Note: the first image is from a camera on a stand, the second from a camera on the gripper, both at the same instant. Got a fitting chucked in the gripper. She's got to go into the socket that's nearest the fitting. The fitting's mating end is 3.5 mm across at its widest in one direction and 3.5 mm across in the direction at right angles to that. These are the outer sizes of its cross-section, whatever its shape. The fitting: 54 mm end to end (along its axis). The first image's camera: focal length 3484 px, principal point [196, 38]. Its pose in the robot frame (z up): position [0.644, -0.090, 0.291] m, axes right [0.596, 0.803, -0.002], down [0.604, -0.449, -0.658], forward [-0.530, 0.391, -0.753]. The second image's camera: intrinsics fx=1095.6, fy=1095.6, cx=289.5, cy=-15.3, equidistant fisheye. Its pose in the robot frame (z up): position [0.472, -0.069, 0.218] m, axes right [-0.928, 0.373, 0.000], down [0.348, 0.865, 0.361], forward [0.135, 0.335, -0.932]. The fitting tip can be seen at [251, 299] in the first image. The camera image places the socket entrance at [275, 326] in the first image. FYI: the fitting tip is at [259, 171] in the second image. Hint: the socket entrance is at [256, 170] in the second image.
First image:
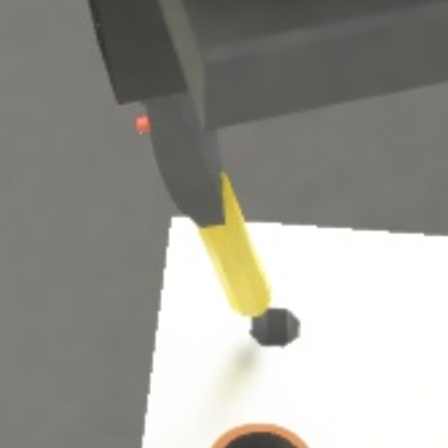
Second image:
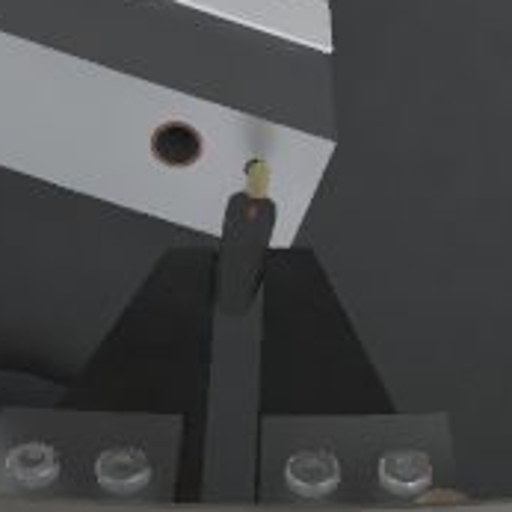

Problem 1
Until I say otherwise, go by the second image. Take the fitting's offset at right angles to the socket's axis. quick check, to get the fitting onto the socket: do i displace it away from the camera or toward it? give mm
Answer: away from the camera, 1.9 mm
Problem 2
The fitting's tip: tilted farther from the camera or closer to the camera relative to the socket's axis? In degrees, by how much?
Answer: Farther, 14 degrees
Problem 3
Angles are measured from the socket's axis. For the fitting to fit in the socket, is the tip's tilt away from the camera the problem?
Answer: Yes
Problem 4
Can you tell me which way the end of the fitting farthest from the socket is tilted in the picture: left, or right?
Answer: Left
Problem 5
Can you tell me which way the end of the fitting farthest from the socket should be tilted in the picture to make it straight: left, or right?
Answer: Right
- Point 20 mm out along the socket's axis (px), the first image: [279, 171]
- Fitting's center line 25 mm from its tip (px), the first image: [181, 128]
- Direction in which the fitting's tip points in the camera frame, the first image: [0.22, 0.57, 0.79]
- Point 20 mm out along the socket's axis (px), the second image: [252, 238]
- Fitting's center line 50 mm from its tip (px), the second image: [234, 294]
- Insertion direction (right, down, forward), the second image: [0.00, -0.36, 0.93]
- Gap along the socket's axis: 3.5 mm
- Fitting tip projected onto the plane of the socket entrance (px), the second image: [260, 160]
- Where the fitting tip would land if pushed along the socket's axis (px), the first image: [250, 325]
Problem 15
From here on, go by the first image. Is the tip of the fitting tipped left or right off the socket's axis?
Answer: Right
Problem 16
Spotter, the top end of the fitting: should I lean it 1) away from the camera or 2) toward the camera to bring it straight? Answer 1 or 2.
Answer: 1
